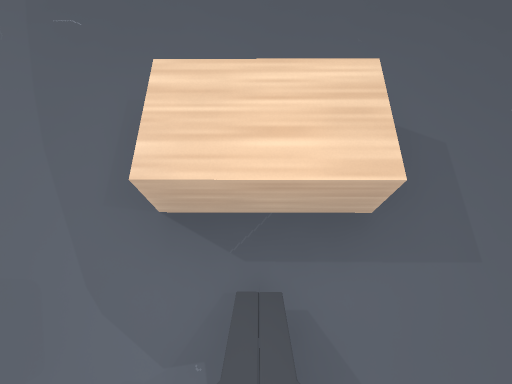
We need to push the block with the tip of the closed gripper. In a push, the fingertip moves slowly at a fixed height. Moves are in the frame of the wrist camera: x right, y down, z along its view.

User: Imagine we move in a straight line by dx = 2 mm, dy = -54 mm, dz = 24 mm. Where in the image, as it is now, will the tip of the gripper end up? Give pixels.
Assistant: (262, 173)

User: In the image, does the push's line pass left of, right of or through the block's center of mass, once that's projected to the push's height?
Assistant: Through it

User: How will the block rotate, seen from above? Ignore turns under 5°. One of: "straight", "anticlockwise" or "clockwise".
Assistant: straight
